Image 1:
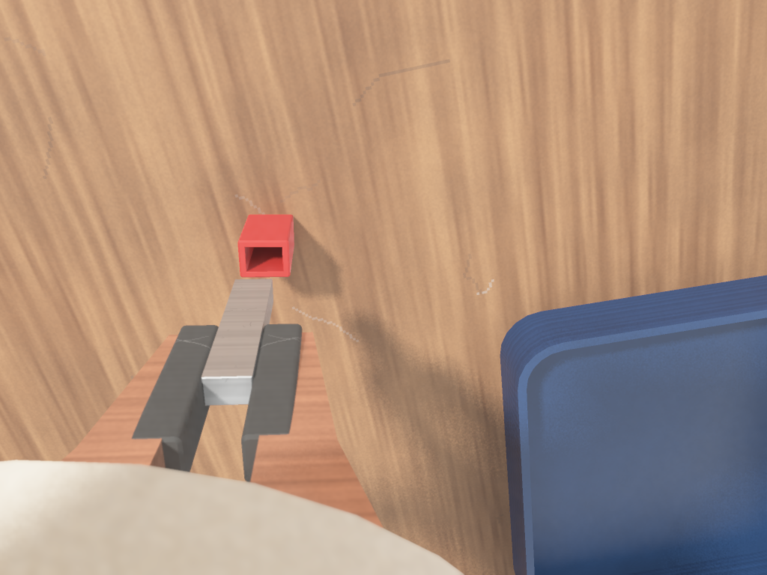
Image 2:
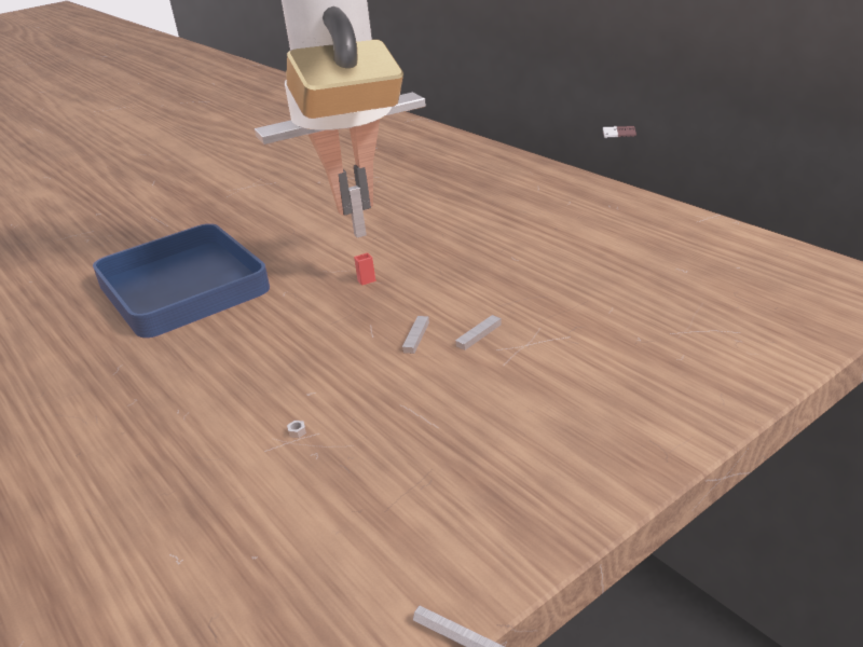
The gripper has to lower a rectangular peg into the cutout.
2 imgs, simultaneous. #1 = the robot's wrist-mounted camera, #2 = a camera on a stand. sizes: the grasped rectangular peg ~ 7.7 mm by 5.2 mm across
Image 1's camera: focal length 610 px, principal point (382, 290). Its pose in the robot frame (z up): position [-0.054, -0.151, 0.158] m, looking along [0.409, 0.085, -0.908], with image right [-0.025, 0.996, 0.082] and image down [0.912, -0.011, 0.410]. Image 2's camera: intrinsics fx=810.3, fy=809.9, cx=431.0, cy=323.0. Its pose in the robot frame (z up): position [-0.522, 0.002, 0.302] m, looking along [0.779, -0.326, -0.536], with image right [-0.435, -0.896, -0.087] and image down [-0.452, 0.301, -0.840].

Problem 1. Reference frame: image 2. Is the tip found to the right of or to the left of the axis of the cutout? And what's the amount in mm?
0.3 mm right
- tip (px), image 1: (254, 290)
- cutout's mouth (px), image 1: (264, 259)
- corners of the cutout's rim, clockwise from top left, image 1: (244, 247), (282, 247), (283, 271), (246, 271)
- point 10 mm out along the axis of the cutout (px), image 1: (259, 275)
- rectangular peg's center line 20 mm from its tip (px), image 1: (242, 335)
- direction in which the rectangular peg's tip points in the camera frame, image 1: [-0.08, -0.41, 0.91]
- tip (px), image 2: (360, 235)
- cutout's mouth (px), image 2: (363, 256)
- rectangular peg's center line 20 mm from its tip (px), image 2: (356, 210)
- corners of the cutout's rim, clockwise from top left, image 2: (356, 256), (366, 253), (370, 256), (359, 259)
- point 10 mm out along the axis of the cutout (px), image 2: (361, 244)
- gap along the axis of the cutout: 17.7 mm
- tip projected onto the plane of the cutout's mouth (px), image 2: (363, 256)
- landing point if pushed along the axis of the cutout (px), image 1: (262, 259)
